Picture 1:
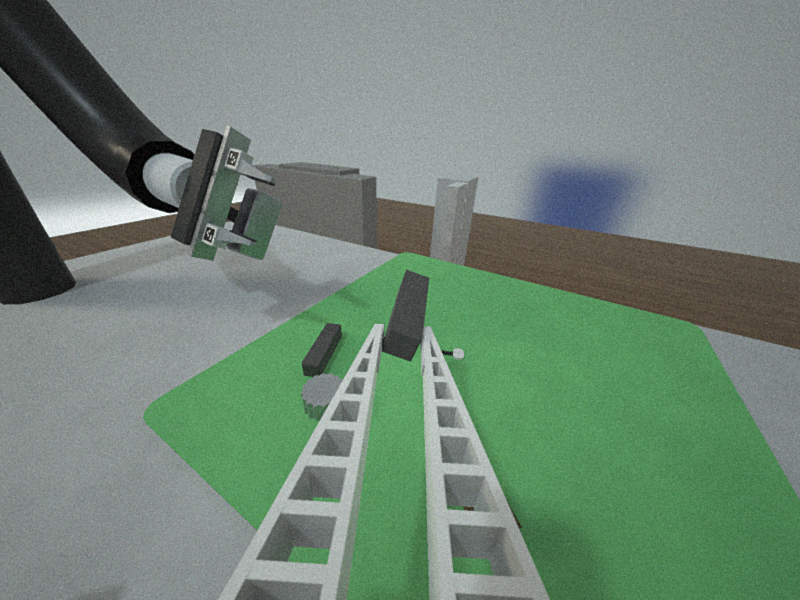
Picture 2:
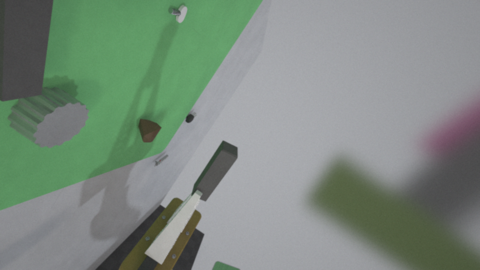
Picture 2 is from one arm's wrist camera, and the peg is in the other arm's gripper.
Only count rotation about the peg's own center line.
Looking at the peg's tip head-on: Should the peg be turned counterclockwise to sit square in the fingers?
No
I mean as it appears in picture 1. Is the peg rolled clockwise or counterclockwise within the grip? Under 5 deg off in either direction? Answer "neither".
Clockwise
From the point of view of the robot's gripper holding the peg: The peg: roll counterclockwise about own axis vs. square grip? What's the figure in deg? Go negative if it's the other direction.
-16
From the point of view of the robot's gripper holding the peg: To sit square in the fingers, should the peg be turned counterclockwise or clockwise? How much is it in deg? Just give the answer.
16 deg counterclockwise
